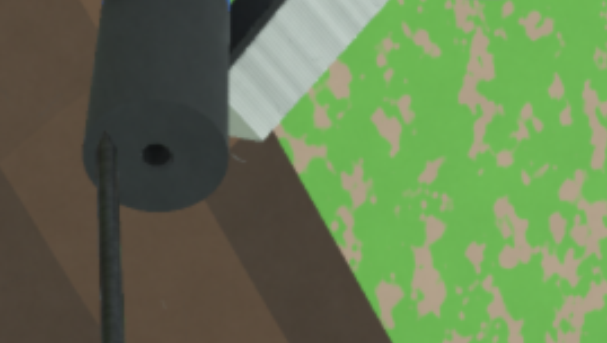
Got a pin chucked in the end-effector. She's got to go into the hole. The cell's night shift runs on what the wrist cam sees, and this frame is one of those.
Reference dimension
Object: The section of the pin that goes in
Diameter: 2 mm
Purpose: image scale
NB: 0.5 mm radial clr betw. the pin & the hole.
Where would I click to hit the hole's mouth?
(155, 157)
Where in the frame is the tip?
(105, 132)
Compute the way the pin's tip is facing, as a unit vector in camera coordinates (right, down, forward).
[-0.11, -0.60, 0.79]
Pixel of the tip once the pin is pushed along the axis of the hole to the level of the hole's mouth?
(108, 102)
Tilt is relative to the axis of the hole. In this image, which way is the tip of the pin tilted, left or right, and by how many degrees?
Left, 5 degrees
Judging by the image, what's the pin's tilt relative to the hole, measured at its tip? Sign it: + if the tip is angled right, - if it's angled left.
-5°
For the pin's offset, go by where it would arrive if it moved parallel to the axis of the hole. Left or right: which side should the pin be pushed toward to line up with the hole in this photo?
right
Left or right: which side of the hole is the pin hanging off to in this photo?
left
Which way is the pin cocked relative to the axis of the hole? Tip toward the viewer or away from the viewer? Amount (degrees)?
away, 1°
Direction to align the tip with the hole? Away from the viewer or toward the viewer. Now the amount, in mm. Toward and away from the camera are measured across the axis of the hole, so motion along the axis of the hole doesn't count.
away, 6.5 mm
